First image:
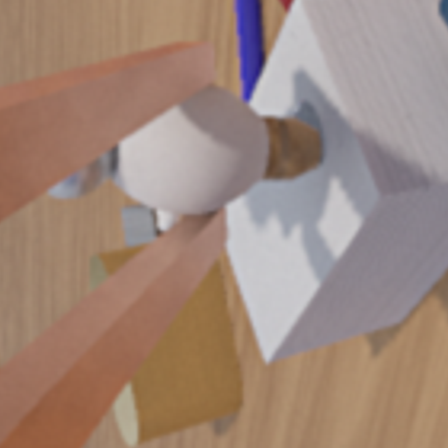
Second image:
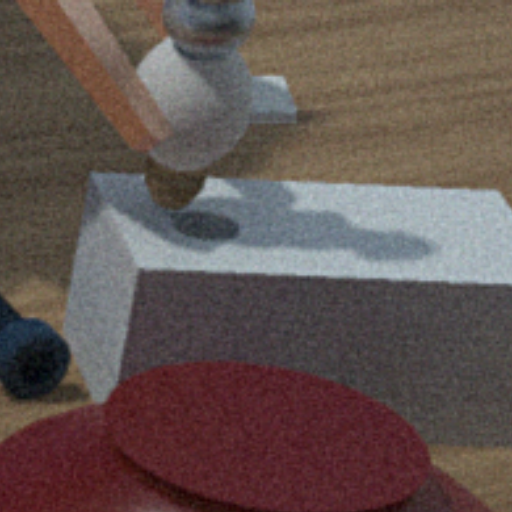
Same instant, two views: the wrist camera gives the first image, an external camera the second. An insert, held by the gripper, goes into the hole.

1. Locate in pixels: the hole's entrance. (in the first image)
(309,135)
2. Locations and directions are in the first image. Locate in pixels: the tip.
(314,149)
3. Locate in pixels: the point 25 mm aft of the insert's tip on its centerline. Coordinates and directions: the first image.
(146,147)
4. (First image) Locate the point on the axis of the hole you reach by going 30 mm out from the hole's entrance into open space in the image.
(117,168)
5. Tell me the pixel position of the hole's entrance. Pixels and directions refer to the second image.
(204,225)
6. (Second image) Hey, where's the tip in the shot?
(170,198)
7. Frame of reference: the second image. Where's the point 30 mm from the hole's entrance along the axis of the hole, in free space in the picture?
(238,52)
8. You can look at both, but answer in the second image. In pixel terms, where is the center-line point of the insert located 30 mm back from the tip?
(203,41)
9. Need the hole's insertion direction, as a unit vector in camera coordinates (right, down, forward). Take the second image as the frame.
[-0.08, 0.84, 0.54]
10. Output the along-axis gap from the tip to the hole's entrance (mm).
2.3 mm
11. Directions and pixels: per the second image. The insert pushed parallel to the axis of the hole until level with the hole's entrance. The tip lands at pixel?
(168,211)
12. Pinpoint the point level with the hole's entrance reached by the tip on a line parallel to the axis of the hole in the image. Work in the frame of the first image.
(328,146)
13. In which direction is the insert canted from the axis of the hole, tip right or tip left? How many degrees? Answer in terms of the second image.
left, 1.0°
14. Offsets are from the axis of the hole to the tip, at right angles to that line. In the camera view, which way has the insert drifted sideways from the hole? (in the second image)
To the left
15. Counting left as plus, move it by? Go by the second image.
-6.3 mm
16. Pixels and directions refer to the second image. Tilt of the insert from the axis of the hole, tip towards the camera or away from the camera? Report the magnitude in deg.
away, 11.1°
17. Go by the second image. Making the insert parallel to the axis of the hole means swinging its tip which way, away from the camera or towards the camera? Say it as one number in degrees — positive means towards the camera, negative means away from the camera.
+11.1
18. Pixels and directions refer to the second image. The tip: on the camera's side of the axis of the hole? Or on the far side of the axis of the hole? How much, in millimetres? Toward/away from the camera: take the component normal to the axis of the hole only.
far side, 3.4 mm
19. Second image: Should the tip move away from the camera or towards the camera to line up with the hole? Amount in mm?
towards, 3.4 mm
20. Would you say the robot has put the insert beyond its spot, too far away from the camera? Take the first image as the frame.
No
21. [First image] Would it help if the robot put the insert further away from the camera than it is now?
Yes
